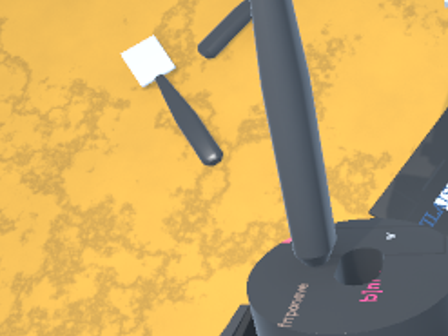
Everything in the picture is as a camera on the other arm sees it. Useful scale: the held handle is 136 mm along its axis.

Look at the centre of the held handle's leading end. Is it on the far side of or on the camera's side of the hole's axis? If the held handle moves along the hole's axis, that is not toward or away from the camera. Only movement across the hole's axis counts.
Far side

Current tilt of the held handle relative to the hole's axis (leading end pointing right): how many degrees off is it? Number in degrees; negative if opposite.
0.5

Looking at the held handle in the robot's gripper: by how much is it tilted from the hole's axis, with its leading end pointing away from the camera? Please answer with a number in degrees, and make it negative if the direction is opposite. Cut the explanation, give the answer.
-6.3

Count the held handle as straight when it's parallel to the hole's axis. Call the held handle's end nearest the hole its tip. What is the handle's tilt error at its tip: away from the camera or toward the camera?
The tip is off by 6.3° toward the camera.
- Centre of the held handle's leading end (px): [318, 258]
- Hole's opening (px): [360, 265]
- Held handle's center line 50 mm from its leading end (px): [285, 74]

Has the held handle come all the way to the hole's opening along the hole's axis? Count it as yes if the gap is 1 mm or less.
Yes
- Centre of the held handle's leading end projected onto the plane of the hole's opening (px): [318, 260]
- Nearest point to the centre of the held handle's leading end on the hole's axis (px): [359, 263]
